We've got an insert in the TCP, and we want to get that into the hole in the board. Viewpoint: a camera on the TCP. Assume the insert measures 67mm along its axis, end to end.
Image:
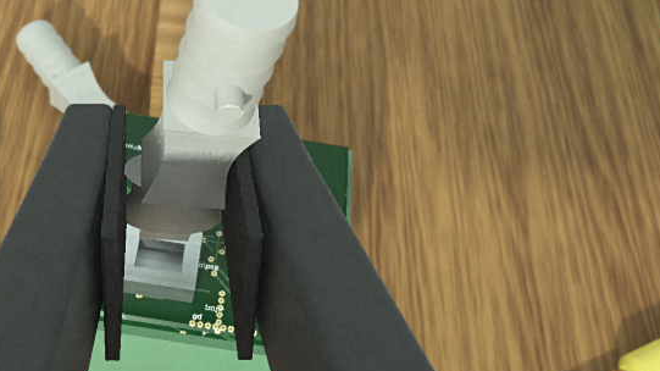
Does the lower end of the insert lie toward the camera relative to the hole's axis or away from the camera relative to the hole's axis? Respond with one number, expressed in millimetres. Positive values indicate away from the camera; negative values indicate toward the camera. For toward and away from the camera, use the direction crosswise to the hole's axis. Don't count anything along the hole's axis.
-0.1

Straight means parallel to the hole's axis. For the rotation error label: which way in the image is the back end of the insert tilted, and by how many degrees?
Right, 6°

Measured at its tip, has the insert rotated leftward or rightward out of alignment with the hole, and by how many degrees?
Leftward, 6°

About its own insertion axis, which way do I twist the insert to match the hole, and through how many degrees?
Clockwise, through 8 degrees.

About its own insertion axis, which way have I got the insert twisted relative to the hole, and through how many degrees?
Counterclockwise, through 8 degrees.

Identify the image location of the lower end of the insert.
(163, 225)

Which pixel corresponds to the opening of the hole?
(160, 255)

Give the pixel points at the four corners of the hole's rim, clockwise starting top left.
(139, 236), (185, 244), (181, 273), (134, 266)

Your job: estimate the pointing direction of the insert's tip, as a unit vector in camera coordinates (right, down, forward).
[-0.19, 0.51, 0.84]

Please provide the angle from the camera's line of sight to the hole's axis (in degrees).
26°

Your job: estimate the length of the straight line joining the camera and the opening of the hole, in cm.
17.7 cm

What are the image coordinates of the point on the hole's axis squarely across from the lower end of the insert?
(163, 224)

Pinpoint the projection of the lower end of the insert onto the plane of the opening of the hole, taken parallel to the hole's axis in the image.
(159, 255)
